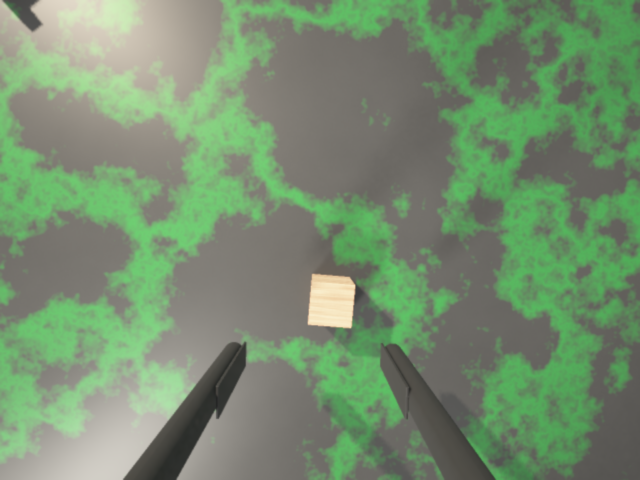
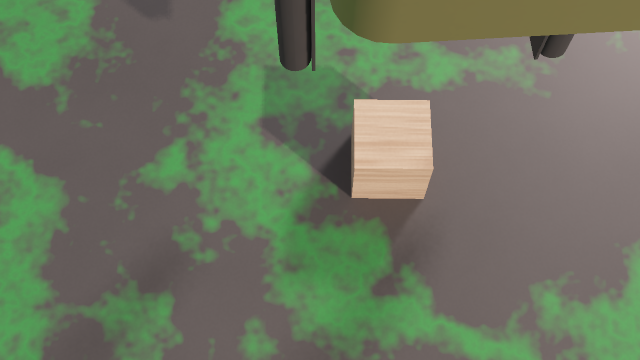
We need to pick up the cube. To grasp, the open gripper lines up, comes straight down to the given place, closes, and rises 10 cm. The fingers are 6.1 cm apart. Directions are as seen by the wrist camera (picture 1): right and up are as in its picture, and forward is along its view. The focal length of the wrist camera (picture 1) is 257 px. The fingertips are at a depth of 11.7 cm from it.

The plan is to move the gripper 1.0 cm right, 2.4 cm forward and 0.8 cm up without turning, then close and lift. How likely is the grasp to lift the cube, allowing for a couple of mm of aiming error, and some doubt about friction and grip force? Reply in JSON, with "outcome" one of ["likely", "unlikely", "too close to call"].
{"outcome": "likely"}
